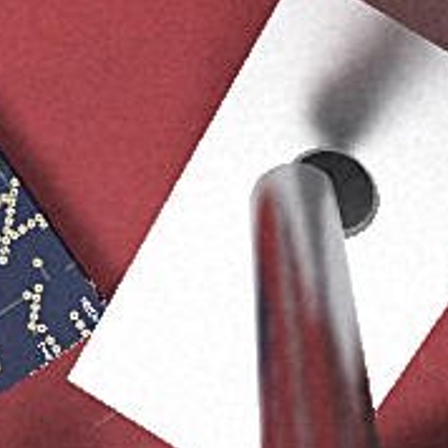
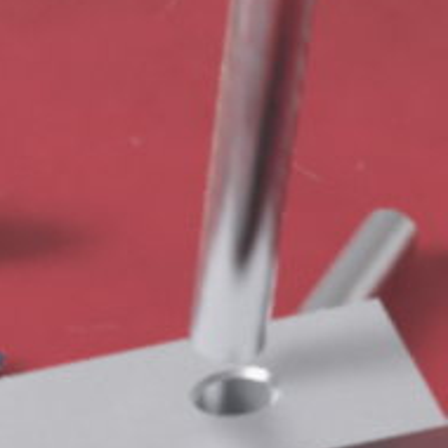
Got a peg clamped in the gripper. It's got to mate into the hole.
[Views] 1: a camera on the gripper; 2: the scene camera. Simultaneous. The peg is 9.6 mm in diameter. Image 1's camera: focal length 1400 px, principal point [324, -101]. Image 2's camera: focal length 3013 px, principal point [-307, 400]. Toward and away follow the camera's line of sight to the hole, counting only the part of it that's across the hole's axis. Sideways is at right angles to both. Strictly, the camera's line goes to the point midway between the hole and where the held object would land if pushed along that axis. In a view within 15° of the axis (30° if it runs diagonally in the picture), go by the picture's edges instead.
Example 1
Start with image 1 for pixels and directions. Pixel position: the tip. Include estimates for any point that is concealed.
[292, 198]
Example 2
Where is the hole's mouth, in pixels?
[329, 194]
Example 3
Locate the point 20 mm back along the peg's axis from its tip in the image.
[303, 297]
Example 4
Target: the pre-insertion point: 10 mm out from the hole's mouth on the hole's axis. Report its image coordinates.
[307, 238]
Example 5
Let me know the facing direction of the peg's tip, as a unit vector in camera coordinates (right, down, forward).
[-0.07, -0.26, 0.96]
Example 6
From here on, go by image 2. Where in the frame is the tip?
[227, 342]
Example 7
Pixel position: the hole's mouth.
[235, 392]
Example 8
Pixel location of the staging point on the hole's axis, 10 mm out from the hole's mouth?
[226, 323]
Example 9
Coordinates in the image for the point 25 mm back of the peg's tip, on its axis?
[247, 191]
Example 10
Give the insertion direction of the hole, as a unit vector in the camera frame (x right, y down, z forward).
[0.21, 0.85, 0.49]
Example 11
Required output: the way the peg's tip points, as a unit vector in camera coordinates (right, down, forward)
[0.03, 0.71, 0.70]
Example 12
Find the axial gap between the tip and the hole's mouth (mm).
5.4
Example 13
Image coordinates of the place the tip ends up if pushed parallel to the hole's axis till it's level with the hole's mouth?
[232, 378]
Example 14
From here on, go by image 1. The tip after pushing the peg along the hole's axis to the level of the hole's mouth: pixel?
[304, 176]
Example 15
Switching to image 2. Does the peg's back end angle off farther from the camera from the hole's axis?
no
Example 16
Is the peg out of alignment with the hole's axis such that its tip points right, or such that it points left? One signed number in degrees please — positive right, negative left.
-11
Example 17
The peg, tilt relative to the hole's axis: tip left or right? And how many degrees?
11 deg left
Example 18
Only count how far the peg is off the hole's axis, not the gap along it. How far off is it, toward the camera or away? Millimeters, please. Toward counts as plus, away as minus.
-3.4 mm
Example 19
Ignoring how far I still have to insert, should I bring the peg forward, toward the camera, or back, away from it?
I should bring it forward.
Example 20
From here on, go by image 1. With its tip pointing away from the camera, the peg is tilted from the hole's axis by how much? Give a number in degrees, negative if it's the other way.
+9
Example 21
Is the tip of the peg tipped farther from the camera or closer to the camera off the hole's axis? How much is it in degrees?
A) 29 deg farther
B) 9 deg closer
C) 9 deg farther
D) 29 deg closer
C
